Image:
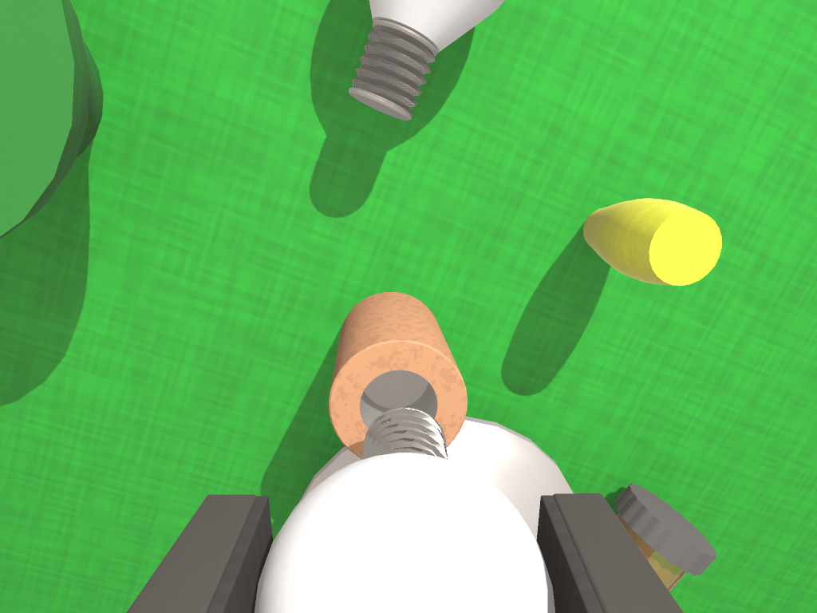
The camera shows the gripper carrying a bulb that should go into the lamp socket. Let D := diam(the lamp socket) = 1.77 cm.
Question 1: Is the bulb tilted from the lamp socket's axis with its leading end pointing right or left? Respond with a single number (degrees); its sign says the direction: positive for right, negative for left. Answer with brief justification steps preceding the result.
Leading end at (404, 441)
30 mm back along its center line: (405, 550)
If it were straight, that would be at (418, 544)
The difference has a component of 14.3 px left
At about 6.69 px/mm, that's 14.3 / 6.69 = 2.1 mm
Its rear end leans asin(2.1 / 30) = 4° that way, so its leading end points right
Answer: 4
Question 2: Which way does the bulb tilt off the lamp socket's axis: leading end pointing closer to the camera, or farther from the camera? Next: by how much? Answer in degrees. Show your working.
If it were straight, the bulb would be seen about 30° from end-on
It's seen about 32° from end-on
Its rear end leans 32 - 30 = 2° farther from the camera, so its leading end points closer to the camera
Answer: 2 degrees closer
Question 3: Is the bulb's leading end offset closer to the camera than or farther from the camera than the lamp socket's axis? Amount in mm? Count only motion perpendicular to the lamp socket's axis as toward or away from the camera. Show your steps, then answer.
Leading end at (404, 441), lamp socket at (398, 406)
Gap along the axis ≈ 11.2 mm
Pushed straight in, it lands at (401, 416)
Its miss has a component of 10.0 px farther from the camera
Scale that way ≈ 4.01 px/mm
Offset = 10.0 / 4.01 = 2.5 mm
Answer: 2.5 mm farther
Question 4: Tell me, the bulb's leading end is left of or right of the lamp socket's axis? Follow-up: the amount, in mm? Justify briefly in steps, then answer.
Leading end at (404, 441), lamp socket at (398, 406)
Gap along the axis ≈ 11.2 mm
Pushed straight in, it lands at (401, 416)
Its miss has a component of 1.4 px right
Scale that way ≈ 4.4 px/mm
Offset = 1.4 / 4.4 = 0.3 mm
Answer: 0.3 mm right
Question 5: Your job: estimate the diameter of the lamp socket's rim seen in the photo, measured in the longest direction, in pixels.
78
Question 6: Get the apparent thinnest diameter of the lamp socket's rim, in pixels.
71
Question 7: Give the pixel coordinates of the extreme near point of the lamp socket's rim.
(394, 370)
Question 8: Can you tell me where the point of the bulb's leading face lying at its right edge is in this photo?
(441, 437)
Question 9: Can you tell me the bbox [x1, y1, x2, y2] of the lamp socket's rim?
[359, 370, 437, 441]
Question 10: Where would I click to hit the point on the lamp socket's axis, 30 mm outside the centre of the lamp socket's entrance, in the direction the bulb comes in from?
(408, 485)
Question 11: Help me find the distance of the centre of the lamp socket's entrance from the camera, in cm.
11.7 cm
